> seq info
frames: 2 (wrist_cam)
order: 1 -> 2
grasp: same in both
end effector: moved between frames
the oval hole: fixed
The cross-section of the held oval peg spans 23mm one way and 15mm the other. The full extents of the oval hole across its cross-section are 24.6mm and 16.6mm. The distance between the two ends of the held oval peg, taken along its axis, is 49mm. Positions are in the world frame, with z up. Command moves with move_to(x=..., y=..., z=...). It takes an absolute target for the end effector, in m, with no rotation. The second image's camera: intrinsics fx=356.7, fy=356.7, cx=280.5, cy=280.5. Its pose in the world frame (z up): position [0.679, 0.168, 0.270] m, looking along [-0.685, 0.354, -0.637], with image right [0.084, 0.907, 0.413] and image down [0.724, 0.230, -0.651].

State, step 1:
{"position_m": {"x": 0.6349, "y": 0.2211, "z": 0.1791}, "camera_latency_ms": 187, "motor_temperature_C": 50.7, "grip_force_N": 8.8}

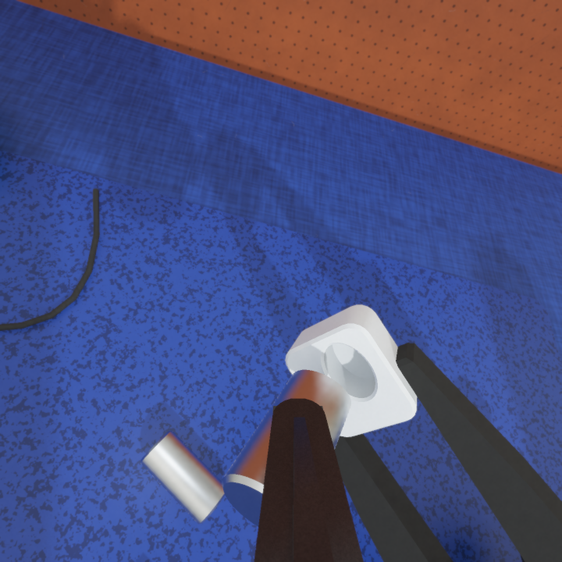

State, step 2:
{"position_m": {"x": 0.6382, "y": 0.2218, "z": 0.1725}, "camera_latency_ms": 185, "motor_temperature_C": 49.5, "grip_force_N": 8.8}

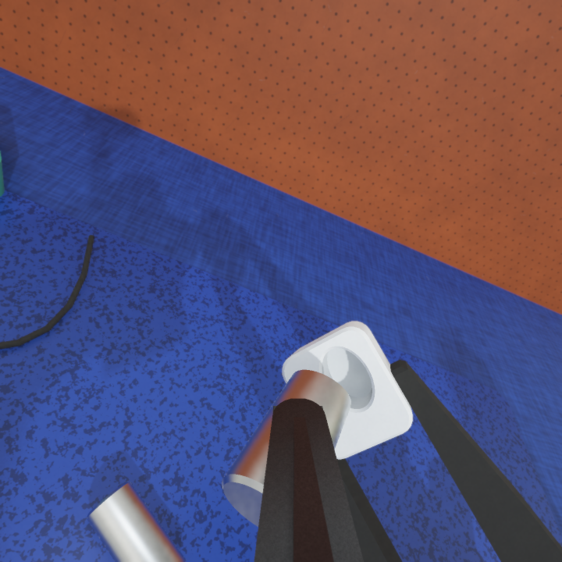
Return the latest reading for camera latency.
185 ms
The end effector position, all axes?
{"x": 0.6382, "y": 0.2218, "z": 0.1725}
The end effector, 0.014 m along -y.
move_to(x=0.6382, y=0.2078, z=0.1725)
